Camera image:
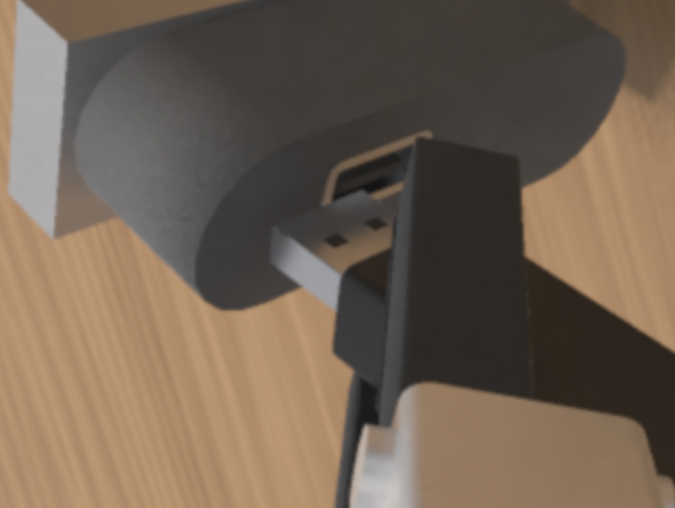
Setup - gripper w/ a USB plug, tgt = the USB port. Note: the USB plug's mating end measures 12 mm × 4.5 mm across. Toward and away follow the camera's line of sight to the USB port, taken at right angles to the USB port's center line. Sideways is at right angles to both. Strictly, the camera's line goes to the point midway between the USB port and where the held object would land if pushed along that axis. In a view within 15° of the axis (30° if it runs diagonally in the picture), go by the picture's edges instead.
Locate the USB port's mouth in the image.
x=377, y=174
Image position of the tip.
x=316, y=224
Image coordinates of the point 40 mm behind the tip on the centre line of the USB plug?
x=624, y=442
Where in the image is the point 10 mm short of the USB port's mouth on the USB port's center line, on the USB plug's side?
x=441, y=227
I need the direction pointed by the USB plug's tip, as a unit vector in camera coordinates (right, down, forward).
[-0.72, -0.45, 0.53]
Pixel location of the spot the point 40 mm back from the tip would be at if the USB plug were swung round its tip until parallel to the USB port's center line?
x=610, y=484
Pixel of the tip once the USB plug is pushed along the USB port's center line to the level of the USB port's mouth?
x=300, y=211
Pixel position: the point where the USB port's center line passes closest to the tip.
x=392, y=187
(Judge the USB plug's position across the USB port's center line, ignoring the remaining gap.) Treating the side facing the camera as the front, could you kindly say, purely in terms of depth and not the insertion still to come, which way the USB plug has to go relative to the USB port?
Toward the back
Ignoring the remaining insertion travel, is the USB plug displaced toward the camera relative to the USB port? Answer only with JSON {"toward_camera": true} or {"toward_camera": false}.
{"toward_camera": true}
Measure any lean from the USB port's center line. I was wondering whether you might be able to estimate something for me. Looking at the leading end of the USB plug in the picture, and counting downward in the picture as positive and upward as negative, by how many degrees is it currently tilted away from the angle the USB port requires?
+5°
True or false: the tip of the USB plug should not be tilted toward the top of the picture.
False
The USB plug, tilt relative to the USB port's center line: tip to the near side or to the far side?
far side
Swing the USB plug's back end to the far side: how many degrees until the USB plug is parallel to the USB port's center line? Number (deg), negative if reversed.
+5
